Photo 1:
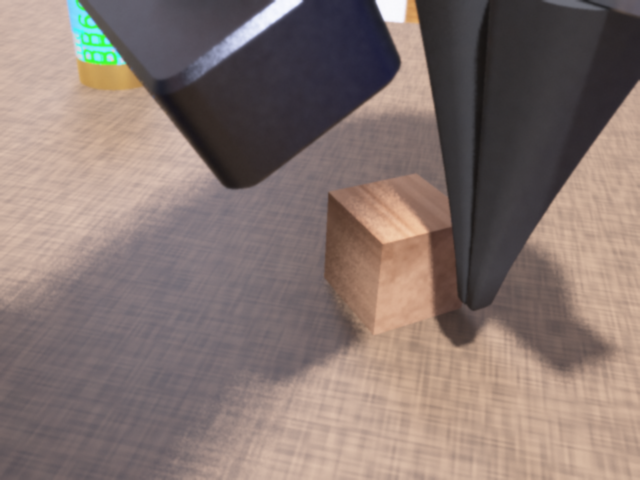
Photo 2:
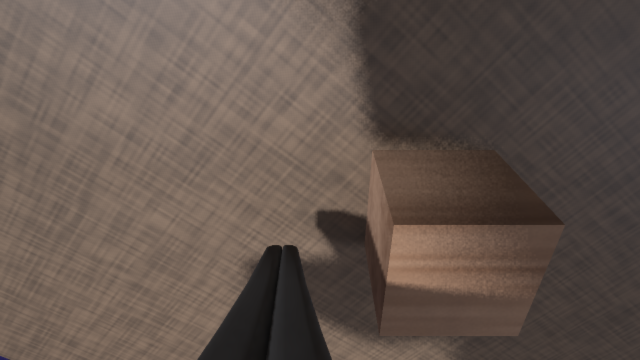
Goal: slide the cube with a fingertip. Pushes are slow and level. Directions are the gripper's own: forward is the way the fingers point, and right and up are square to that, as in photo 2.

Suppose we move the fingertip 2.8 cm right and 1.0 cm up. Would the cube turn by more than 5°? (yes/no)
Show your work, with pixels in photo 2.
The push goes from [283, 253] to [400, 220].
In photo 2, it goes mostly right.
The center of mass is at [440, 237]. Projected to the push's height, it's at [449, 256].
The push's line passes above the center of mass.
Pushing right, above the center of mass, turns it clockwise.
Answer: yes

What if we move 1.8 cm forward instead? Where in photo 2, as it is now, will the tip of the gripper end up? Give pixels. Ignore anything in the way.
[288, 211]

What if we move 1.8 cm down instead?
[287, 304]

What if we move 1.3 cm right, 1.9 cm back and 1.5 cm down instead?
[340, 359]

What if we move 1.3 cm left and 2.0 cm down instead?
[240, 310]
